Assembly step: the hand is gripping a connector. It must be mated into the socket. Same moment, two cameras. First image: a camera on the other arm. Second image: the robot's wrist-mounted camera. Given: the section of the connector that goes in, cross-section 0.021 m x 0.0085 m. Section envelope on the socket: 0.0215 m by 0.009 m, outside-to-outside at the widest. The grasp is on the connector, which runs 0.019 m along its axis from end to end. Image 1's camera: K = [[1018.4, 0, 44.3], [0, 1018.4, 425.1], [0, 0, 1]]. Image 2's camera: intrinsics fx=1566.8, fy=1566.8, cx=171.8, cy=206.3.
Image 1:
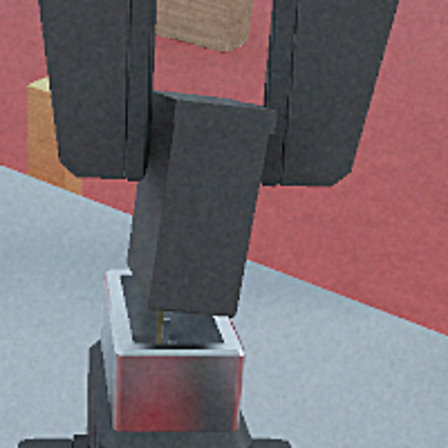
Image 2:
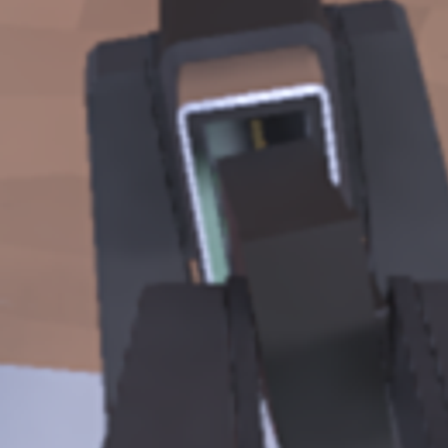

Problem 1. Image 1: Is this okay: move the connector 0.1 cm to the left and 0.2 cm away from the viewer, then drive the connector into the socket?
Not yet. Swing the connector's rear end 5 deg to the left and 7 deg toward the viewer, pivoting on its leading end. Then make that move, and slide it straight in.

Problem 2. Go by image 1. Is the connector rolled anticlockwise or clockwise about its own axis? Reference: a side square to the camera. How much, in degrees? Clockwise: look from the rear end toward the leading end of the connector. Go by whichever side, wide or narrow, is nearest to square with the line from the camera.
10 deg anticlockwise

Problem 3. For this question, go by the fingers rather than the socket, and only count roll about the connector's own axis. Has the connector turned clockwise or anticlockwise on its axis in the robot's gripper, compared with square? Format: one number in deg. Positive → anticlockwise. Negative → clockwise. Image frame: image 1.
+10
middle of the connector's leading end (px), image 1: [175, 289]
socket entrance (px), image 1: [167, 306]
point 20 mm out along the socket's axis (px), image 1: [178, 113]
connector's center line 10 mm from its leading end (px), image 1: [191, 192]
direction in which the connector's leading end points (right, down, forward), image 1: [-0.11, 0.93, 0.35]
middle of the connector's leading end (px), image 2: [281, 255]
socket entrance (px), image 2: [270, 223]
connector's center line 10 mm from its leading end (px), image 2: [301, 307]
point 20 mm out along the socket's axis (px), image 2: [288, 357]
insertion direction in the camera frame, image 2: [-0.01, -0.51, 0.86]
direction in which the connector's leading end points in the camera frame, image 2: [-0.10, -0.39, 0.91]
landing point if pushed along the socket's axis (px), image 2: [279, 240]
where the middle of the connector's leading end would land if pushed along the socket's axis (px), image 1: [174, 312]
